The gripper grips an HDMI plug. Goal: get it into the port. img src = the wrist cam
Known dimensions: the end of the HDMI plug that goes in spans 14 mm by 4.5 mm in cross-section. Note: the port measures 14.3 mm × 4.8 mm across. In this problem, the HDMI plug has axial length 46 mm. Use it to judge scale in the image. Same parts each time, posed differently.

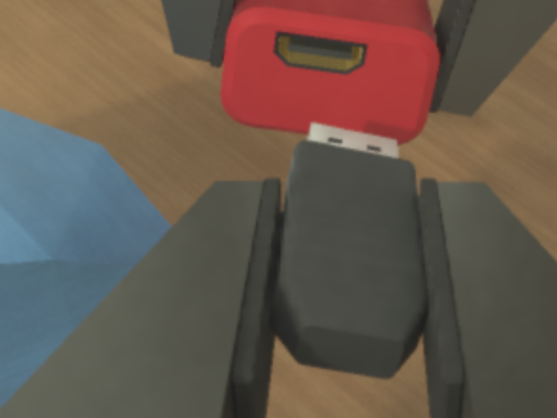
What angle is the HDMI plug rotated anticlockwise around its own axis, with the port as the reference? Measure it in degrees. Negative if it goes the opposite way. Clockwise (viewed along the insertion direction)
-4
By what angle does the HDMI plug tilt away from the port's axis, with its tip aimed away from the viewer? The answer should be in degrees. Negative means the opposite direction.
0
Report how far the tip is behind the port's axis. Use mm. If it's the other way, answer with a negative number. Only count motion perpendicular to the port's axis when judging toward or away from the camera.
8
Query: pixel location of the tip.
(351, 142)

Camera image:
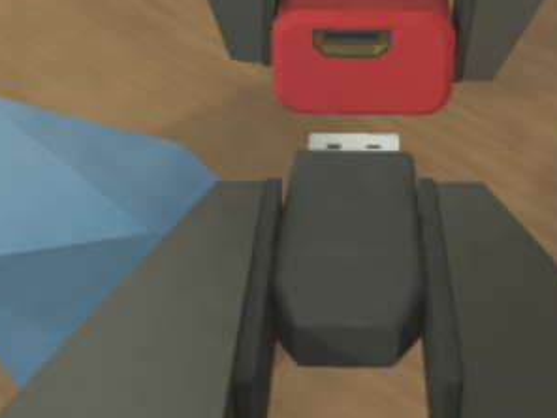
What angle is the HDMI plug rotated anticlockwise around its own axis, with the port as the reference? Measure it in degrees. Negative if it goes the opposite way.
0
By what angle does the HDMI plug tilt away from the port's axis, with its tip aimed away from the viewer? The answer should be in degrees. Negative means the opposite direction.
2
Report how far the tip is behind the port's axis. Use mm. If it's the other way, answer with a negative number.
-1
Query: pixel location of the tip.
(354, 145)
